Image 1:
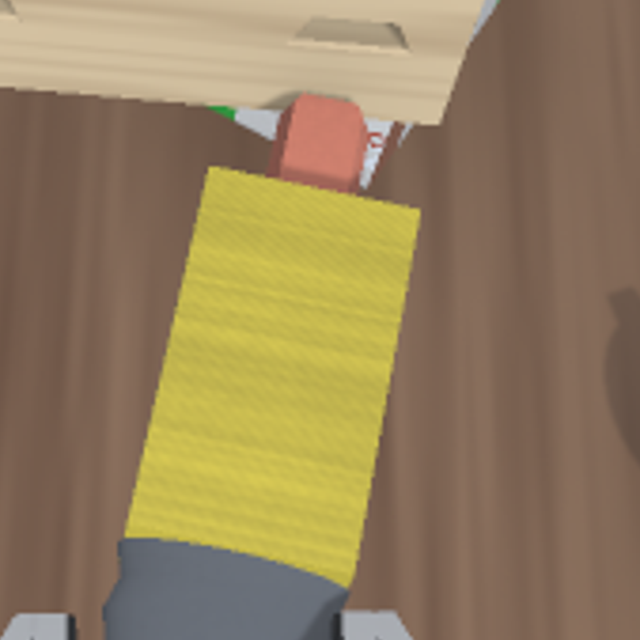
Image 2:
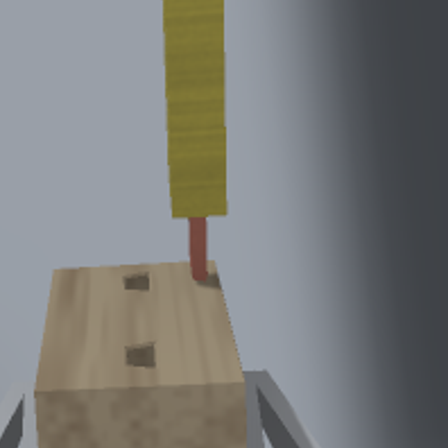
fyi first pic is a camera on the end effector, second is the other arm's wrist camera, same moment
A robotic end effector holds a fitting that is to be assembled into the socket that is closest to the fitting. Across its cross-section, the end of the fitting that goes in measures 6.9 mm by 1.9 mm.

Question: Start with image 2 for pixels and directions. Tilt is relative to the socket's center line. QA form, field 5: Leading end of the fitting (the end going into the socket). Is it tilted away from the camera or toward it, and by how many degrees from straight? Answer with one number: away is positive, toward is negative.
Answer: 8°
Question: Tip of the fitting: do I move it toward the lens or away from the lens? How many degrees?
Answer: Toward the lens, 8°
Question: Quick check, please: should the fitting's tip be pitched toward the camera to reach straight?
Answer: Yes
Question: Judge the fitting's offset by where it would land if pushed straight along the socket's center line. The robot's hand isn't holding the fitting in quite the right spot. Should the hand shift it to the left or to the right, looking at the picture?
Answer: It should shift it to the left.
